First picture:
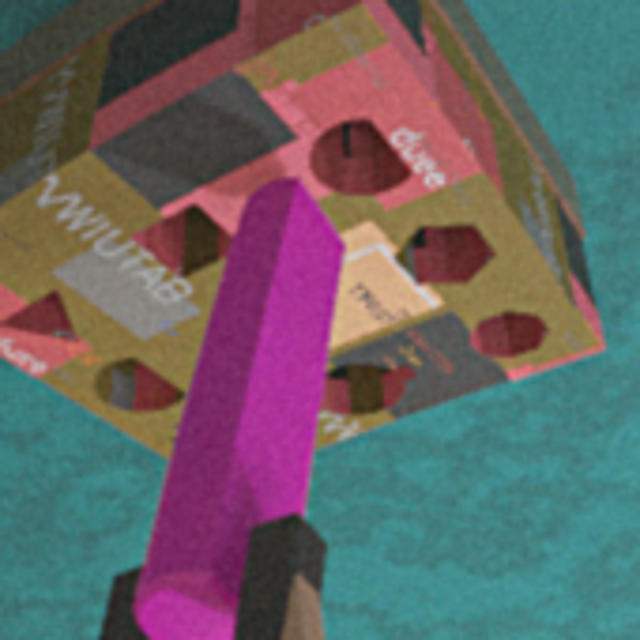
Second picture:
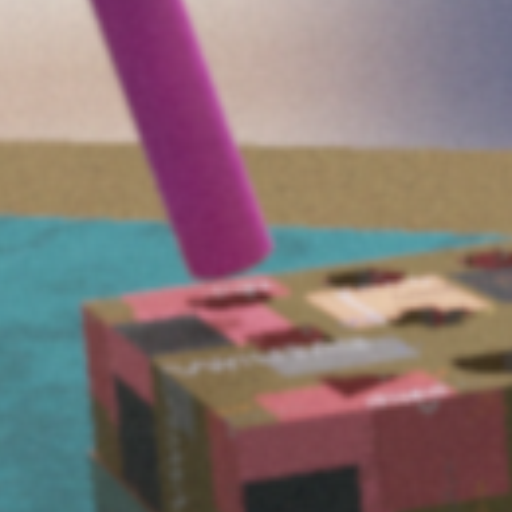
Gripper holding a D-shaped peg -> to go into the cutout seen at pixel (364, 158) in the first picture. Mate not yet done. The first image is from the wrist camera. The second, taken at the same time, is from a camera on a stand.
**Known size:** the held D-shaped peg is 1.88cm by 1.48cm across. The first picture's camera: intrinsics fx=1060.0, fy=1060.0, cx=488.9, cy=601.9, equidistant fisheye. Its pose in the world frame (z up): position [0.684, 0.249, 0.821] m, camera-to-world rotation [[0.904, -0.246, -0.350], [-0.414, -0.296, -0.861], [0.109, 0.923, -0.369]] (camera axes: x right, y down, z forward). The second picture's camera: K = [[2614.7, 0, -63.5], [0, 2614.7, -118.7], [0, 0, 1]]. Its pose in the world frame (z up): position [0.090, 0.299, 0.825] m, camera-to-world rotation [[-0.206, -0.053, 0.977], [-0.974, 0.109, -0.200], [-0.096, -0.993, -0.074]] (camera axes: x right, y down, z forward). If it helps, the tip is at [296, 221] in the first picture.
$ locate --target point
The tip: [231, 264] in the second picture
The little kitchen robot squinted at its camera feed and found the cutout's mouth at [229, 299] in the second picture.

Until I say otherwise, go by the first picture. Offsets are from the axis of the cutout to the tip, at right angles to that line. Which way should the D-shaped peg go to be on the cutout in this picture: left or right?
right
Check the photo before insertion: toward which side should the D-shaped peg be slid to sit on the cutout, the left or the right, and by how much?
The right, 12 mm
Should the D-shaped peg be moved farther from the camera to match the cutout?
No
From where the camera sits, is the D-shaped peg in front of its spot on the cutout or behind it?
behind
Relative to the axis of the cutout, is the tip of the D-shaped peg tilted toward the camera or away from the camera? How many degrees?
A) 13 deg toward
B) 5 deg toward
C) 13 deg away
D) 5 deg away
C
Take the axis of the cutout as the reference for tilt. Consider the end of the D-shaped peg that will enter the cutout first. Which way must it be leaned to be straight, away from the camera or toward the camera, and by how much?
Toward the camera, 13°
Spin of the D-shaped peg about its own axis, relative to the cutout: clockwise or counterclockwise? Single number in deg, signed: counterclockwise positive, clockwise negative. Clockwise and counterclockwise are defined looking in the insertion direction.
0
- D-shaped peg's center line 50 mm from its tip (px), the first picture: [249, 432]
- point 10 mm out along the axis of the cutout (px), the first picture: [366, 199]
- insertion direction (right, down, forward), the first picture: [-0.11, -0.92, 0.37]
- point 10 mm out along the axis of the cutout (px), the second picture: [225, 253]
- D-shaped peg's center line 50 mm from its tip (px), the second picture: [152, 45]
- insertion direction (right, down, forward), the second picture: [0.10, 0.99, 0.07]
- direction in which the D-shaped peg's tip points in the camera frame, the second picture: [0.34, 0.93, 0.12]
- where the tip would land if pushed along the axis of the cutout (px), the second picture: [236, 312]
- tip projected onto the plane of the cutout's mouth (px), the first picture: [296, 177]
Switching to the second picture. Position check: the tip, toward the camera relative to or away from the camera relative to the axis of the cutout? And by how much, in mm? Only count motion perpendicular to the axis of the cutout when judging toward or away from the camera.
toward, 12 mm
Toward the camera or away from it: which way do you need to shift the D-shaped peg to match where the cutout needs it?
Away
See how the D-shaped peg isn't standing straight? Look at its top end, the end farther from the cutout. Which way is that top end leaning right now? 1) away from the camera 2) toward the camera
2
